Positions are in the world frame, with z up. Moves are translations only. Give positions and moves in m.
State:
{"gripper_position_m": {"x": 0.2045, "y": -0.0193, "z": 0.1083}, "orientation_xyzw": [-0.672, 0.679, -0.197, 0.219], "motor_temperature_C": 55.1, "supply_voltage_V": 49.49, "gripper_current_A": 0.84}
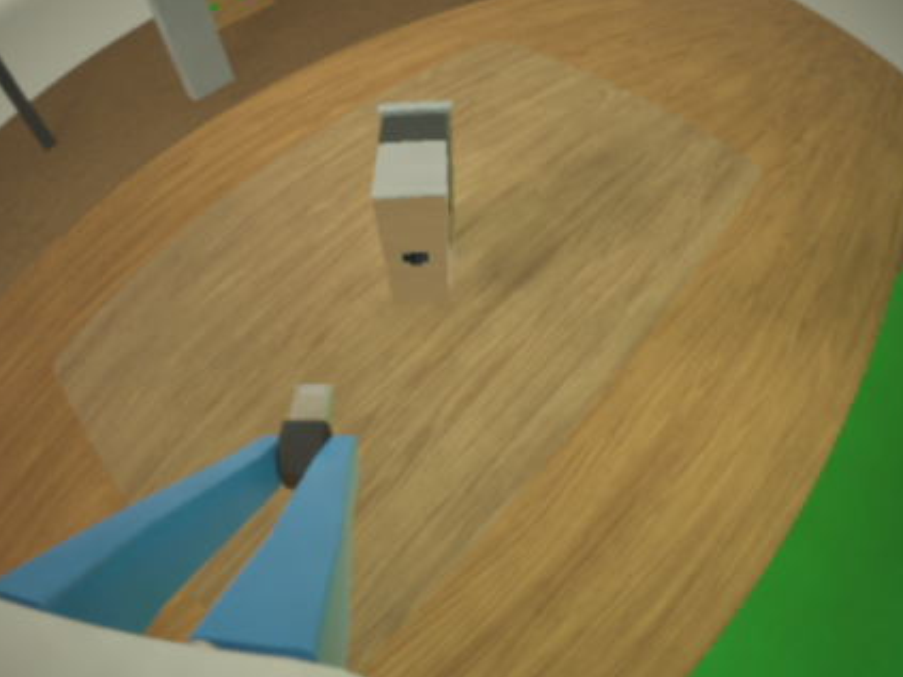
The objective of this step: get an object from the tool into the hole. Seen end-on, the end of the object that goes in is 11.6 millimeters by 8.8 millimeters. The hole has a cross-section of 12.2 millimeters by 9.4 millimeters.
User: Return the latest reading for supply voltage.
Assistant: 49.49 V
